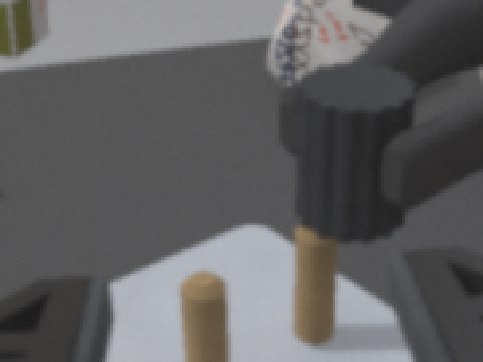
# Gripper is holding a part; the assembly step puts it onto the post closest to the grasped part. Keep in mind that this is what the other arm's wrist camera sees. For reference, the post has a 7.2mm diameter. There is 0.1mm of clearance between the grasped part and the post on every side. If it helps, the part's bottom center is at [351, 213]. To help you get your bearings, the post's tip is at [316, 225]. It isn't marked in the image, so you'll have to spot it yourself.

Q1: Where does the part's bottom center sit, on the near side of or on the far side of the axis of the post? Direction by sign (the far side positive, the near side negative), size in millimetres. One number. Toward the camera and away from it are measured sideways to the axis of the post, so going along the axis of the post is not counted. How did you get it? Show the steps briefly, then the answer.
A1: Bottom at [351, 213], post at [316, 225]
Gap along the axis ≈ 1.9 mm
Pushed straight on, it lands at [350, 223]
Its miss has a component of 3.2 px to the far side
Scale that way ≈ 3.27 px/mm
Offset = 3.2 / 3.27 = 1.0 mm
=> +1.0
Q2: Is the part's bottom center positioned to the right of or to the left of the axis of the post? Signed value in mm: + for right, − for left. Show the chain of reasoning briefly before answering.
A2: Bottom at [351, 213], post at [316, 225]
Gap along the axis ≈ 1.9 mm
Pushed straight on, it lands at [350, 223]
Its miss has a component of 33.6 px right
Scale that way ≈ 6.05 px/mm
Offset = 33.6 / 6.05 = 5.6 mm
=> +5.6
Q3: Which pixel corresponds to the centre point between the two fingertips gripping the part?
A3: [337, 150]
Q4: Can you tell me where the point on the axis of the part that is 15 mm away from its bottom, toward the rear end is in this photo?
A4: [355, 132]
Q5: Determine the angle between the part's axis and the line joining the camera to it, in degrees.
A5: 58
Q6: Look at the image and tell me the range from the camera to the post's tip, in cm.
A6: 15.7 cm
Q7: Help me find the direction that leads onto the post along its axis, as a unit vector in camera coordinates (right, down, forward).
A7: [-0.01, 0.89, 0.46]
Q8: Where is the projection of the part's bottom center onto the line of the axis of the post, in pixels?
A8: [317, 215]
